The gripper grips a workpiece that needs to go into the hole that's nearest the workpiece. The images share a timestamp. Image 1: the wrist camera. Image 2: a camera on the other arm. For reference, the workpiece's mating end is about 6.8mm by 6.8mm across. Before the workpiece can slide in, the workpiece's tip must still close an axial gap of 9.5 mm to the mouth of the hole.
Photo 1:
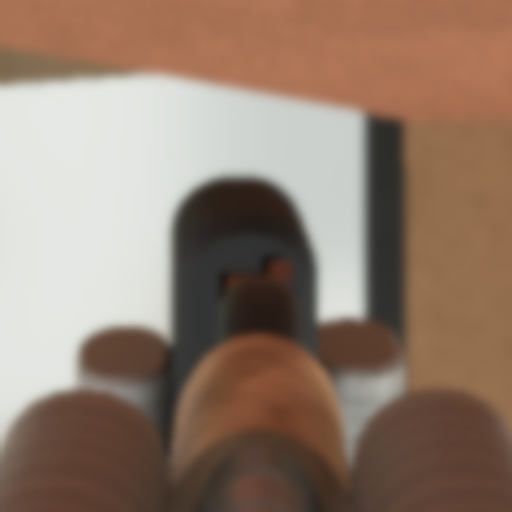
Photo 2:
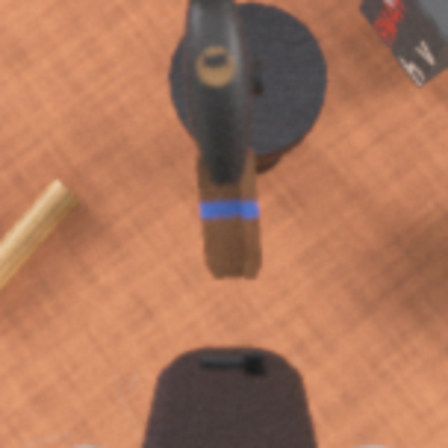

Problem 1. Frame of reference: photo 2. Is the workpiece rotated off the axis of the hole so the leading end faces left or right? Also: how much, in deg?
5 deg right
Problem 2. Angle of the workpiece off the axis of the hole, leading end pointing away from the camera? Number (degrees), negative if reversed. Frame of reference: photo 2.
0
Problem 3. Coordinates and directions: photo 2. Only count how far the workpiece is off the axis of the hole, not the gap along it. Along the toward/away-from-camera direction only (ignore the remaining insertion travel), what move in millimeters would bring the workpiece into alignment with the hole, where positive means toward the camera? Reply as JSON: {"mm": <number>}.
{"mm": 4.1}
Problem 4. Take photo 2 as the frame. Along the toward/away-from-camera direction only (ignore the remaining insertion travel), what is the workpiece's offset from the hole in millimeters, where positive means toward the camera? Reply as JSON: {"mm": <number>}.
{"mm": -4.1}
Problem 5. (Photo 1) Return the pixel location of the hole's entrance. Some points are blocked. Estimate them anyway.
(250, 288)
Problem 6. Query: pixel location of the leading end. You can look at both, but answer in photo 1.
(259, 284)
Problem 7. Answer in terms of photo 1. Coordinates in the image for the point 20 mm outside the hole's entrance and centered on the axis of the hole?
(266, 361)
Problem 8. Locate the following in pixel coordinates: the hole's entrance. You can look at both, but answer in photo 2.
(233, 363)
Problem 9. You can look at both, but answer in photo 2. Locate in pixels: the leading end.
(235, 276)
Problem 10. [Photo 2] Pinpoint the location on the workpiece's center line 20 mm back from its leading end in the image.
(220, 109)
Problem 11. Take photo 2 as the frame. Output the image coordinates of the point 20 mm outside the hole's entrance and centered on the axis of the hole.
(233, 194)
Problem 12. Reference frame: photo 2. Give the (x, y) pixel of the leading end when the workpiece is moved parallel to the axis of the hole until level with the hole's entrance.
(235, 351)
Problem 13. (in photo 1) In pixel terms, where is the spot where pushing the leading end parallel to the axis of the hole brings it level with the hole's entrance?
(252, 254)
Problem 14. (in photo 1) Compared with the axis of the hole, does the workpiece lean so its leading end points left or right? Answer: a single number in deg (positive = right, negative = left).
+5
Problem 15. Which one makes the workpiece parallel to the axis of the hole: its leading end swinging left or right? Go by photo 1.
Left
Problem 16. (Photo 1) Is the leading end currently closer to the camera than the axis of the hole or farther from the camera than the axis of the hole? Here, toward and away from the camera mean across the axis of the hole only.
Closer
